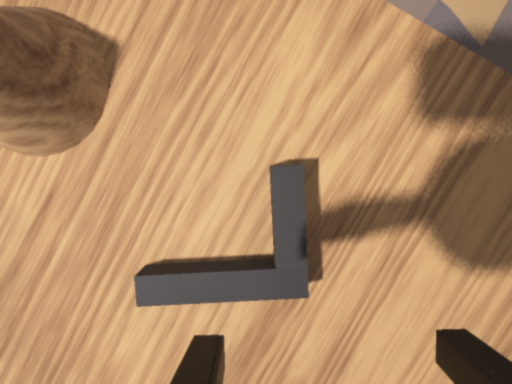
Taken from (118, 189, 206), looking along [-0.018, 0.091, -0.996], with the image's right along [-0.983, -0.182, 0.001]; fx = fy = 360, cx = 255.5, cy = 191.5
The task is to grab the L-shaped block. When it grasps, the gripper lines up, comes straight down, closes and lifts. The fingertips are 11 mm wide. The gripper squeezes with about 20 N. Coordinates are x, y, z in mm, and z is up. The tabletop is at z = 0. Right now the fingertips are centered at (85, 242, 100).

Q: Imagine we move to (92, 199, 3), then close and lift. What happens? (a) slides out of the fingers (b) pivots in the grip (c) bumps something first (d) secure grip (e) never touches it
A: d

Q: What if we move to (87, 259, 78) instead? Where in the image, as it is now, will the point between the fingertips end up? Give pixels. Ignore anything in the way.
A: (303, 357)
